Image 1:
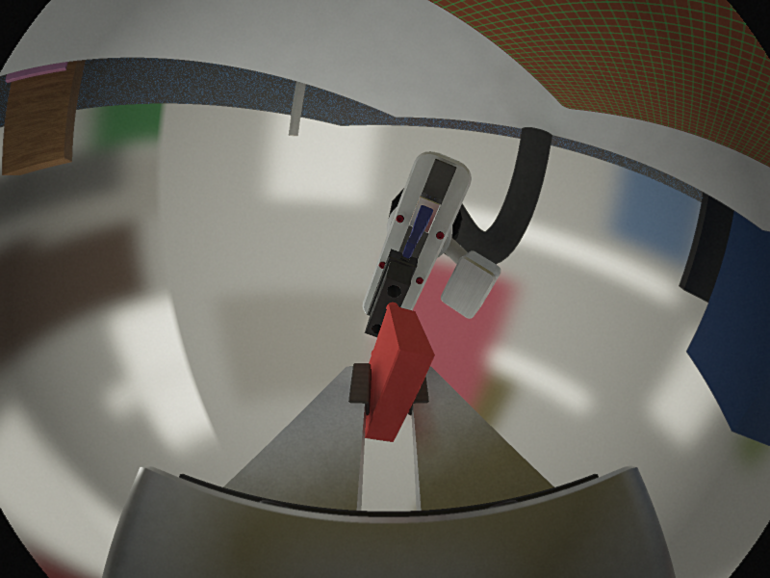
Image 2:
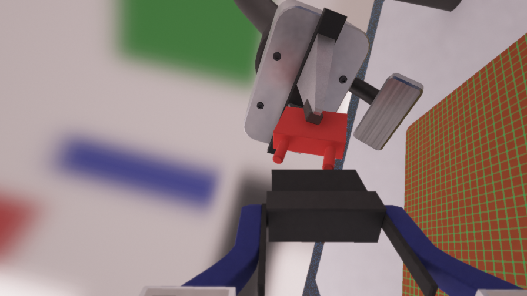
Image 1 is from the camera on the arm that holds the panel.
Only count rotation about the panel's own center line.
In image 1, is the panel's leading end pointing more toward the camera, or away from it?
away

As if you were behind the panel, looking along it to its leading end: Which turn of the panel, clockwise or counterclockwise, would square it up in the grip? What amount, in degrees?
18° counterclockwise

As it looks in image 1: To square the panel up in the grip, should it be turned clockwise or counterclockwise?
counterclockwise

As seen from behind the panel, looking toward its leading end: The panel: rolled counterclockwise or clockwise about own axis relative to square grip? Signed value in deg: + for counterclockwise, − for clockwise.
-18

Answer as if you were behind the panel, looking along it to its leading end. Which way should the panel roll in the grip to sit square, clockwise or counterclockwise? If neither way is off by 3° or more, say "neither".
counterclockwise
